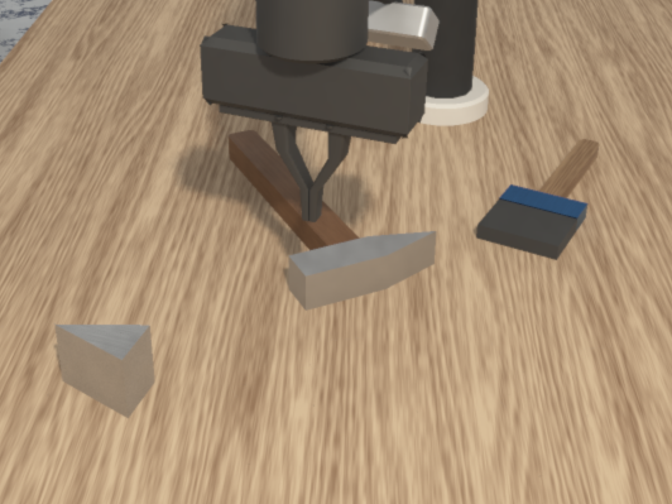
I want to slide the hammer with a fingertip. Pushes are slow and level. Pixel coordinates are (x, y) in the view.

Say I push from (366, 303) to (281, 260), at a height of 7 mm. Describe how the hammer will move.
It slides, and turns clockwise by about 45° (seen from above).

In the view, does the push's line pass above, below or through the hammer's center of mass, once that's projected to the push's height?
Below it

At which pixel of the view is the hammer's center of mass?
(346, 259)
